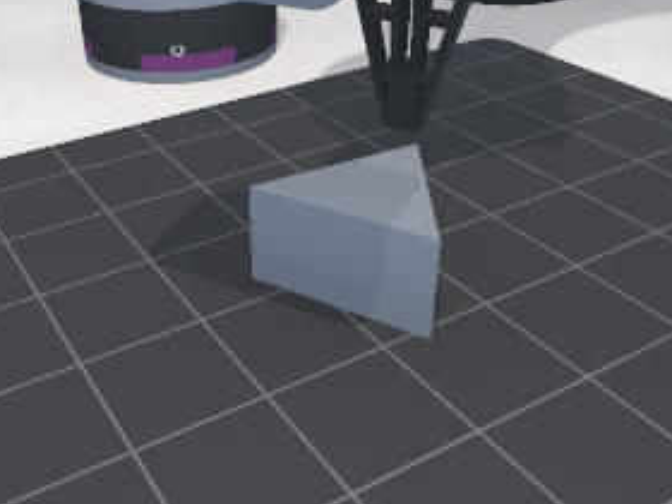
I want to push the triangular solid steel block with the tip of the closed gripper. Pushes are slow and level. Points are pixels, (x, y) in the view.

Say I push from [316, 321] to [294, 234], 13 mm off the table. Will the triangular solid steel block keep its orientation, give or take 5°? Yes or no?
No
